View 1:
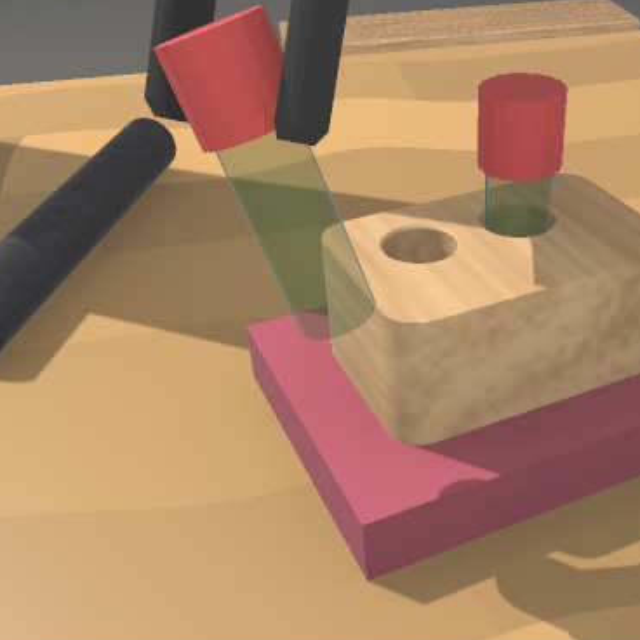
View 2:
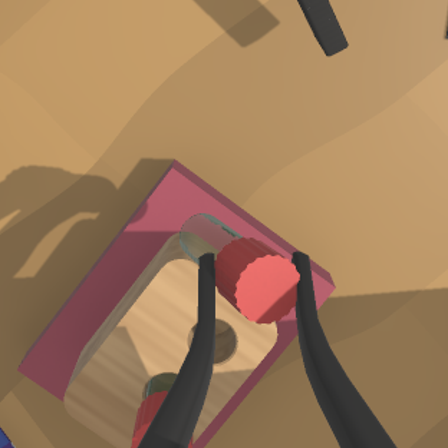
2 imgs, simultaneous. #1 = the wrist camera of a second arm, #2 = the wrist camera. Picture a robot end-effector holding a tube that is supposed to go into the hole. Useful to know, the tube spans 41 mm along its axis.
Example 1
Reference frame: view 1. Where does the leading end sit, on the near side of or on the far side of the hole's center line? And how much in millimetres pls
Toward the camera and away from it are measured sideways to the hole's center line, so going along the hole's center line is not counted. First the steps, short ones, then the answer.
View 1: leading end at (340, 321), hole at (420, 243)
View 2: leading end at (199, 234), hole at (211, 342)
Let g be the gap along the axis, d the offset away from view 1's camera, and s the offset to the right in view 1
s ≈ -12.6 mm
In view 1 it looks -10.4 mm out along the axis: 0.88 g + 0.48 d + 0.02 s = -10.4
In view 2 it looks -25.1 mm out along the axis: 0.43 g + 0.77 d + 0.48 s = -25.1
Solving: g = 2.8 mm, d = -26.3 mm
Answer: 26.3 mm to the near side
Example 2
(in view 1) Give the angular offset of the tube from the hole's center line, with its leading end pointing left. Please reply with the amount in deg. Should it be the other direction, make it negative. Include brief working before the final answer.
Leading end at (340, 321)
30 mm back along its center line: (247, 113)
If it were straight, that would be at (320, 109)
The difference has a component of 77.2 px left
At about 8.35 px/mm, that's 77.2 / 8.35 = 9.2 mm
Its rear end leans asin(9.2 / 30) = 18° that way, so its leading end points right
Answer: -18
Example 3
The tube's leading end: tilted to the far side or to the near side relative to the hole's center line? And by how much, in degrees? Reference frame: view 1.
10 degrees to the near side
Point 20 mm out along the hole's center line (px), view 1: (416, 126)
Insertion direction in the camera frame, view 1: [0.01, 0.81, 0.58]
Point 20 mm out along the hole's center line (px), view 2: (211, 381)
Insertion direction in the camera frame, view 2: [0.00, -0.16, 0.99]
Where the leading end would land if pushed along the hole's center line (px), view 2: (200, 231)
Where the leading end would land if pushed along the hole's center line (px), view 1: (341, 338)
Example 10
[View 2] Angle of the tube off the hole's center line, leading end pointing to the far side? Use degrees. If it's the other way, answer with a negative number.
2
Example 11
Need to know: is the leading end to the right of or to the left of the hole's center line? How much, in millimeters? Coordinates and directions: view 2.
4.0 mm left
